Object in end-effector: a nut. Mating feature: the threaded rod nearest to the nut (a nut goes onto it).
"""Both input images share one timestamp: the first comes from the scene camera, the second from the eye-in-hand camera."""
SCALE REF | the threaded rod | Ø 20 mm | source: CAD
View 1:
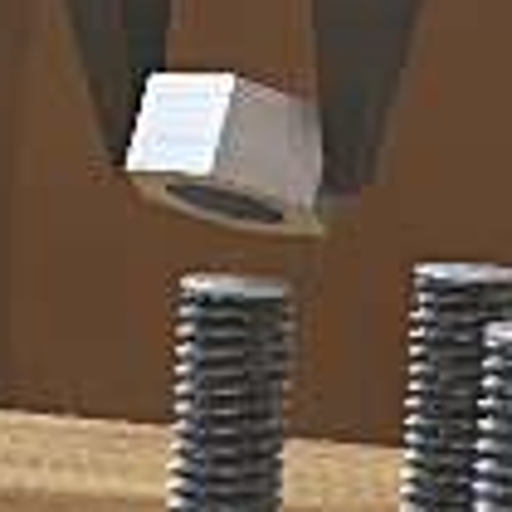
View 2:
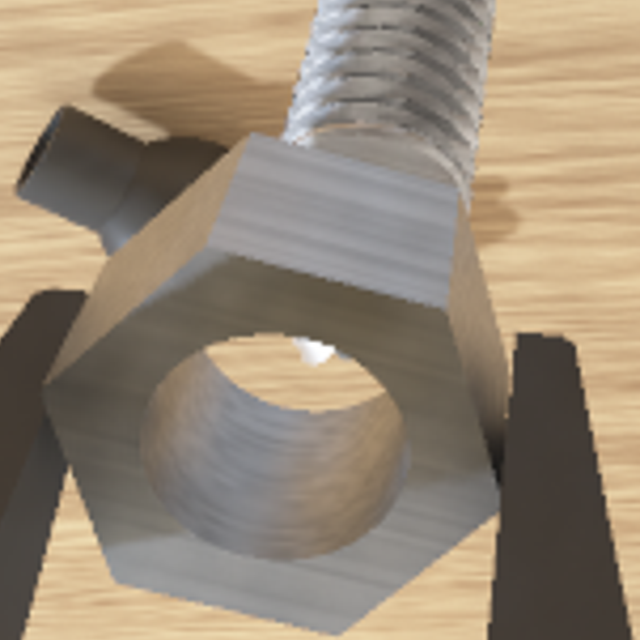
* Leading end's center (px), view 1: [226, 203]
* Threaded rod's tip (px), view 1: [238, 280]
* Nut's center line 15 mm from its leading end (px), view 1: [248, 118]
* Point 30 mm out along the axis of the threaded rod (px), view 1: [249, 101]
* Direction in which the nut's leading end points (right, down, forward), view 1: [-0.24, 0.94, -0.25]
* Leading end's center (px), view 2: [310, 312]
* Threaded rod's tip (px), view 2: [370, 199]
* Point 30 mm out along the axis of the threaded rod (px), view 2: [309, 509]
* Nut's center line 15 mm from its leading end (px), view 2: [279, 432]
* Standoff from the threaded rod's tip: 12.7 mm
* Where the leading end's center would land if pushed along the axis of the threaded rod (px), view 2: [336, 196]
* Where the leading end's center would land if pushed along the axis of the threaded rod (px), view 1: [221, 278]
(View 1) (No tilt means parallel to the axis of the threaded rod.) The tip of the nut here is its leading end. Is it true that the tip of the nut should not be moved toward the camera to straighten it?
Yes
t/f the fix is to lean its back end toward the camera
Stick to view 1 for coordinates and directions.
true
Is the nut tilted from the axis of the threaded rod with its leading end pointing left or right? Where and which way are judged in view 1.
Left
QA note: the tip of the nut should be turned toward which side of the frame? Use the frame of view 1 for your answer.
Right
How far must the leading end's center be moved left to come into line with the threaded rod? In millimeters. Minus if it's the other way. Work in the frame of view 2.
-3.3
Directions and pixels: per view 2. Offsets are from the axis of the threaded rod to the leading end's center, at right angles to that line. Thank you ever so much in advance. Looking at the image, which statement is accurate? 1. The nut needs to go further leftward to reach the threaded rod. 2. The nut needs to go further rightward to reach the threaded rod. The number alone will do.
2
